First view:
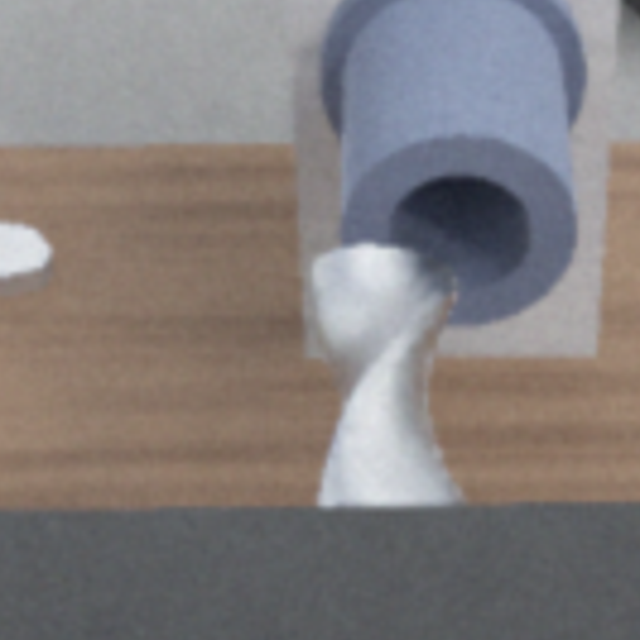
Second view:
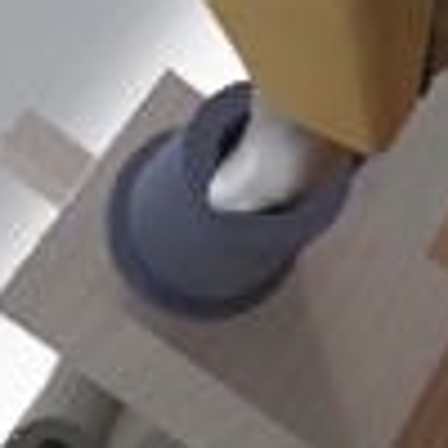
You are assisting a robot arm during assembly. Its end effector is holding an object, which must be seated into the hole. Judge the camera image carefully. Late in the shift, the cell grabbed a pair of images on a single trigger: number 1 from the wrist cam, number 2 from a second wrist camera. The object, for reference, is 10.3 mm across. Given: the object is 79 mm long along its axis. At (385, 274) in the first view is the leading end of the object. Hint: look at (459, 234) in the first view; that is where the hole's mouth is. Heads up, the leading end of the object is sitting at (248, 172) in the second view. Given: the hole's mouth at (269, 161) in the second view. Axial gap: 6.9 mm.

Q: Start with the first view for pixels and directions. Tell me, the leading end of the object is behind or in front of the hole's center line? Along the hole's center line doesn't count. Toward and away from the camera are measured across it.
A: in front
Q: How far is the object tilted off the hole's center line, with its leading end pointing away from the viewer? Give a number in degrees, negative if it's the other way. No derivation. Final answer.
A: 0
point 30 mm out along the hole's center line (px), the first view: (470, 513)
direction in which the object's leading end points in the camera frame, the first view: [-0.04, -0.68, 0.73]
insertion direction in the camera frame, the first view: [-0.01, -0.69, 0.73]
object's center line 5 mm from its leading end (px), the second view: (266, 154)
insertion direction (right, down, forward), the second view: [-0.39, 0.36, 0.85]
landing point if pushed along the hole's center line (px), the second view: (226, 193)
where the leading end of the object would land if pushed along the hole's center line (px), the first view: (385, 217)
